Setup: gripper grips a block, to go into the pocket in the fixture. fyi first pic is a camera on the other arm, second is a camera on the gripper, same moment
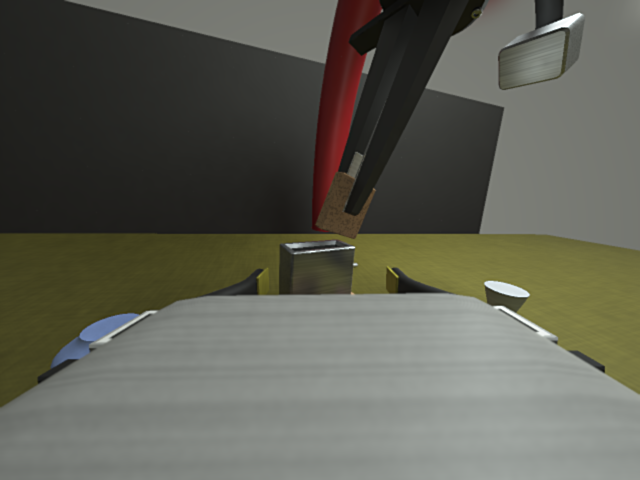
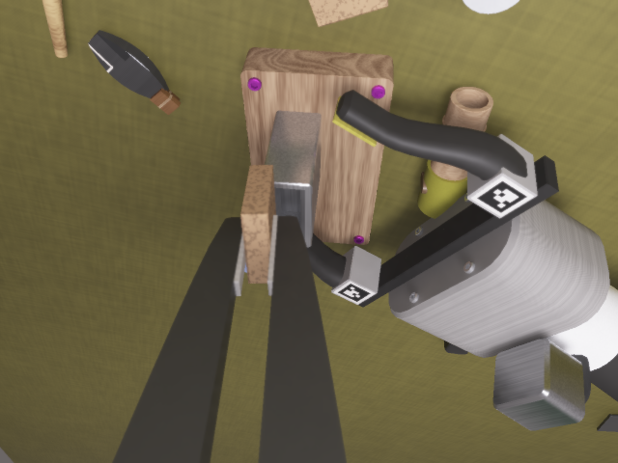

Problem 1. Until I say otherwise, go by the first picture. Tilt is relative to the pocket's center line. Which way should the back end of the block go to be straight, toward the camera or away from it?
Toward the camera, by 4°.
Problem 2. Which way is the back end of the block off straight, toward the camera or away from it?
Away from the camera, by 4°.
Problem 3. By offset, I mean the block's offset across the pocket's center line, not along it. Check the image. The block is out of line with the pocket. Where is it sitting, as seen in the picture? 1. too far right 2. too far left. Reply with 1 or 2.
1
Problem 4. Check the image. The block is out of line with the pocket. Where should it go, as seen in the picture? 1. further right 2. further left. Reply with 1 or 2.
2
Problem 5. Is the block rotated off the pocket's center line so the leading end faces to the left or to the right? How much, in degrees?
Left, 18 degrees
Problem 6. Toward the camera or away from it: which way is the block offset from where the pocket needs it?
Away
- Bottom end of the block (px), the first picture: (335, 232)
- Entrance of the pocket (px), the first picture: (318, 245)
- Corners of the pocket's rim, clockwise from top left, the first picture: (289, 244), (335, 241), (344, 245), (297, 249)
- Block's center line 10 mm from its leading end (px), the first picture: (341, 217)
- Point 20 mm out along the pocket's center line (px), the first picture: (319, 208)
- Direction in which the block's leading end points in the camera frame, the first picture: [-0.37, 0.92, 0.12]
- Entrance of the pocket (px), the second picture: (287, 217)
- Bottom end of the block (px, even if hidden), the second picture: (264, 197)
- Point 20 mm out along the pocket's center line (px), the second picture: (280, 259)
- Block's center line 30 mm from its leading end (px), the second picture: (258, 245)
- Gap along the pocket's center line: 5 mm
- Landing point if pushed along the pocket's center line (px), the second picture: (266, 187)
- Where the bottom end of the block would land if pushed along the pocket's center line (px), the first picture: (335, 240)
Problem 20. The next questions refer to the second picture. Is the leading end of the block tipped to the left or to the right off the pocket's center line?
Left
